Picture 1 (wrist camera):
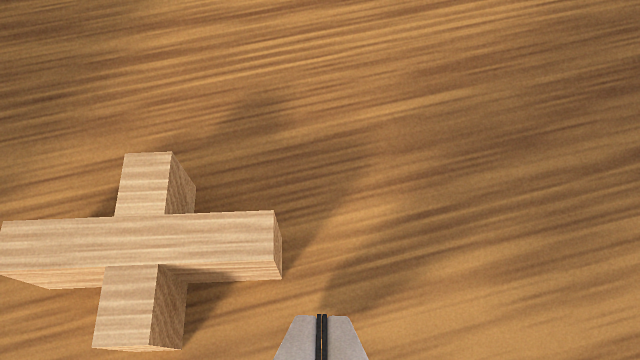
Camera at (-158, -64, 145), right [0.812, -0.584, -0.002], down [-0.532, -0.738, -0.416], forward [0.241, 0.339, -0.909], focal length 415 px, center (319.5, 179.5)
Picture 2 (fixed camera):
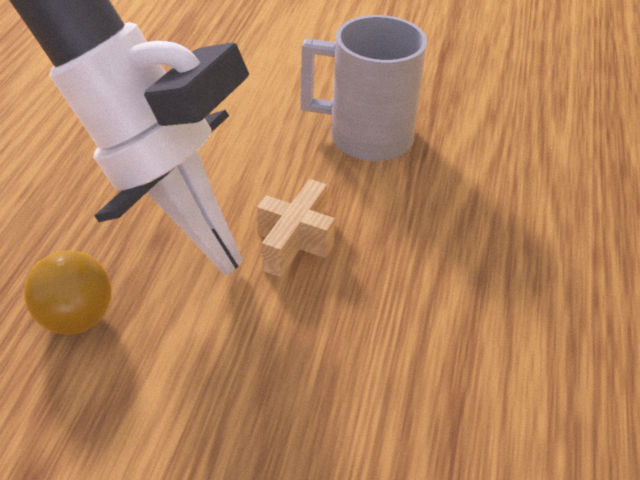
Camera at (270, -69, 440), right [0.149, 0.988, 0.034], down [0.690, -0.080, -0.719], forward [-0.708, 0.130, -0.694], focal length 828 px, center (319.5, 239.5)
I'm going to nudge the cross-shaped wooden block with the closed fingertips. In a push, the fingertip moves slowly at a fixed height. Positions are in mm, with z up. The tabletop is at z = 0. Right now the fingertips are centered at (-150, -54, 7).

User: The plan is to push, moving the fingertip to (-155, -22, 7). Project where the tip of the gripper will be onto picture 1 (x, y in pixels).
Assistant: (254, 255)

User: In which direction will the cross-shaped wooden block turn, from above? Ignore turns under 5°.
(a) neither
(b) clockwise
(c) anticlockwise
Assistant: c
